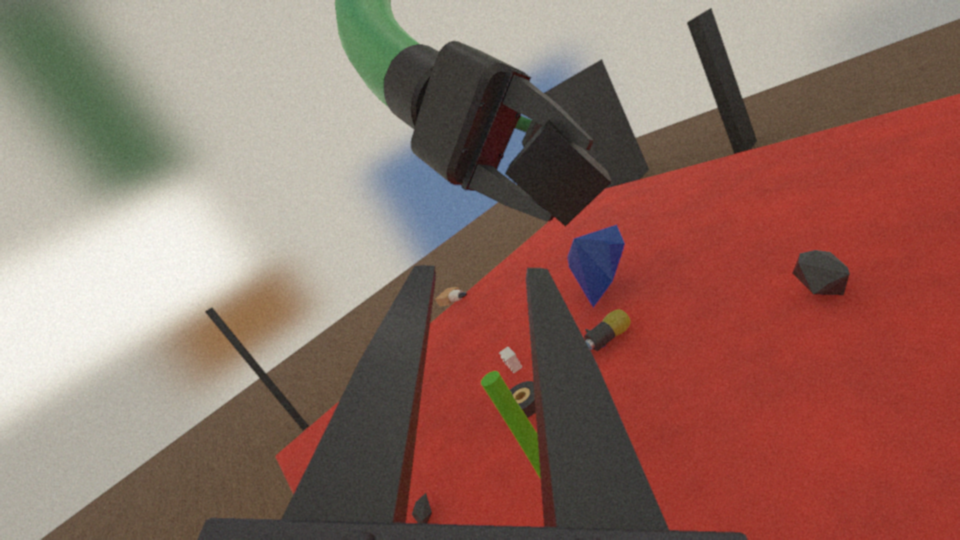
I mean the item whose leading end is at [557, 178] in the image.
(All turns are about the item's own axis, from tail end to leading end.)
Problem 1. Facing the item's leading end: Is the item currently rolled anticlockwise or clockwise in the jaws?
clockwise
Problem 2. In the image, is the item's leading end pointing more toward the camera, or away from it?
toward
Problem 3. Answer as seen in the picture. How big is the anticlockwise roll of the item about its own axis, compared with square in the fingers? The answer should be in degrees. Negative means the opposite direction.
-17
